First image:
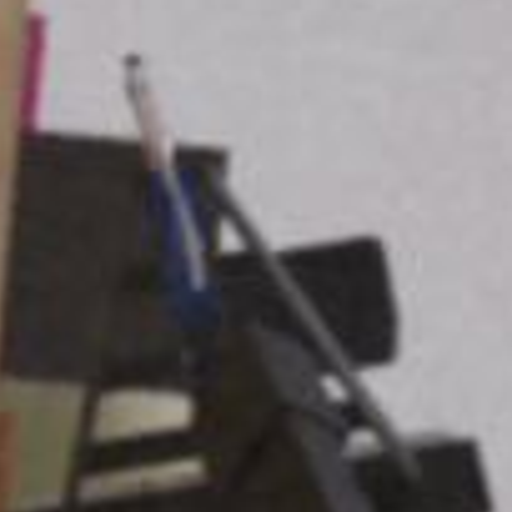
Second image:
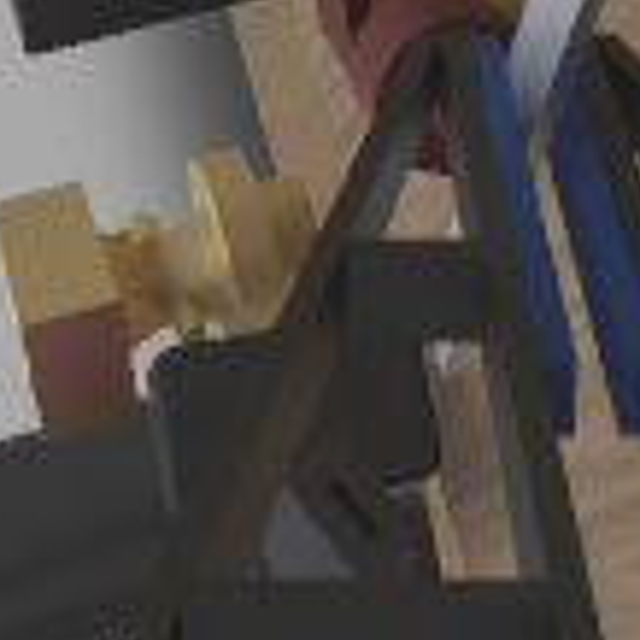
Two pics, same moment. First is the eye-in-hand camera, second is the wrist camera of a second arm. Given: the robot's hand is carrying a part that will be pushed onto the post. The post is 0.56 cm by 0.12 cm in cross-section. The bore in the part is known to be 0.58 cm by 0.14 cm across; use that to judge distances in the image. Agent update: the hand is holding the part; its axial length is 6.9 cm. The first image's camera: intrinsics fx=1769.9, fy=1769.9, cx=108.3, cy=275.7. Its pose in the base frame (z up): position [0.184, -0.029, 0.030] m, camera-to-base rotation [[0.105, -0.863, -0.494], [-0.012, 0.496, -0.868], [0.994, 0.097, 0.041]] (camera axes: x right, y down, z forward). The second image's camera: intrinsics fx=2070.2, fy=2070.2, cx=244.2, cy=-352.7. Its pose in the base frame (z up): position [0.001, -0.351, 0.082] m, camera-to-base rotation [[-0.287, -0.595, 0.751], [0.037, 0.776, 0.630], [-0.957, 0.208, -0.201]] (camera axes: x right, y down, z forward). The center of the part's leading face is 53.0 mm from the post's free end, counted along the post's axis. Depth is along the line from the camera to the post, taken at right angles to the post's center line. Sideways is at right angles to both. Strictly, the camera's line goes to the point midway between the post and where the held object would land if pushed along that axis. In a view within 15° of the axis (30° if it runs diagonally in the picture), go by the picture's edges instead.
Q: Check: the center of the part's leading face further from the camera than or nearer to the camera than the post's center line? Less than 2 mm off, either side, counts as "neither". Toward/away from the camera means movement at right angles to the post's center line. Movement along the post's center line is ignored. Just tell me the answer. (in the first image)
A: nearer

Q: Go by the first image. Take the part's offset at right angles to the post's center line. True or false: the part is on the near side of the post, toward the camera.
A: True

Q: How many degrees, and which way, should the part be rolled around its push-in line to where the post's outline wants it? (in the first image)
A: 33° counterclockwise.

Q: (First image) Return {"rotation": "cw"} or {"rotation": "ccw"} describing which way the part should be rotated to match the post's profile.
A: {"rotation": "ccw"}
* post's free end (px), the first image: (197, 268)
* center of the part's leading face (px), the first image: (247, 385)
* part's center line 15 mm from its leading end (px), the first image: (270, 442)
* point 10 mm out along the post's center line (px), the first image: (205, 292)
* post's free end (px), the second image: (442, 334)
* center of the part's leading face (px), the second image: (353, 509)
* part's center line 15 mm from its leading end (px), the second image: (334, 555)
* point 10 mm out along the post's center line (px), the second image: (423, 386)
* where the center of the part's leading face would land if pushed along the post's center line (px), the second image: (432, 273)
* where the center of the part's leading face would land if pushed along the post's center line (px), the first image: (195, 235)
